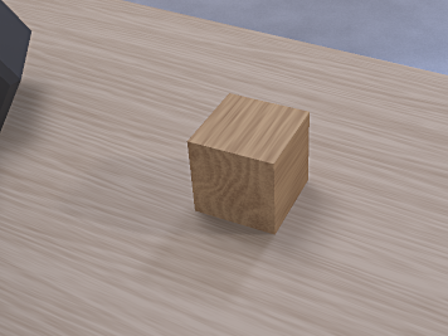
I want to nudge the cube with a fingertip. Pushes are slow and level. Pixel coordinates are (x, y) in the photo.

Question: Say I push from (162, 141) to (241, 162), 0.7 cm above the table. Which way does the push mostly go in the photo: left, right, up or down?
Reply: right

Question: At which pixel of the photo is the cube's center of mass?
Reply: (251, 161)

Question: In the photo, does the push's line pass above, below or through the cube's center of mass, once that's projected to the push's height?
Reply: Above it

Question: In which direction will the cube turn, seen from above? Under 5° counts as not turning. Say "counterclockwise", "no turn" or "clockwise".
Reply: clockwise
